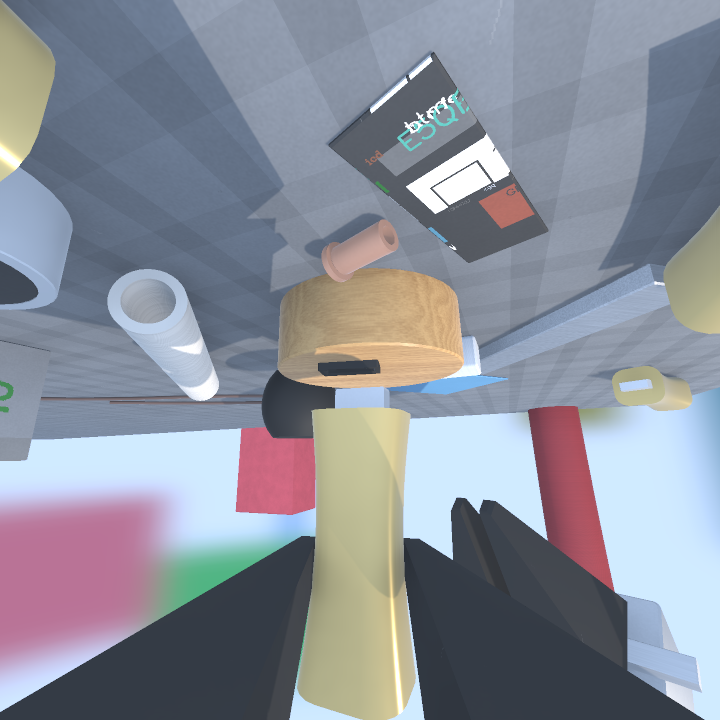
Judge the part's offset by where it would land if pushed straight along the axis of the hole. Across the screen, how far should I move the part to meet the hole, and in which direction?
4 mm to the left

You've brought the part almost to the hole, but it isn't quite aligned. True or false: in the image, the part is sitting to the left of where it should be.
False

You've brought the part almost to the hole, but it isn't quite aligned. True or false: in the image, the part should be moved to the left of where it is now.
True

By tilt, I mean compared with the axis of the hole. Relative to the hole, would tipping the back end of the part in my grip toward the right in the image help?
Yes

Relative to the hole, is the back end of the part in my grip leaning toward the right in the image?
No

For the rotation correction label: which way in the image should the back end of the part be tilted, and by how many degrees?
Right, 2°

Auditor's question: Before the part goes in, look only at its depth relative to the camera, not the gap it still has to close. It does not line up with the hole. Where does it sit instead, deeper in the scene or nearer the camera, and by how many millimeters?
Nearer the camera, 9 mm

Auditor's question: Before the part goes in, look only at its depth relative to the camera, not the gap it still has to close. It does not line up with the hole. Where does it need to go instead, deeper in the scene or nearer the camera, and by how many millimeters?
Deeper in the scene, 9 mm

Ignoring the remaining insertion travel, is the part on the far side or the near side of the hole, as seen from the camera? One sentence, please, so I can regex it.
It is on the near side.
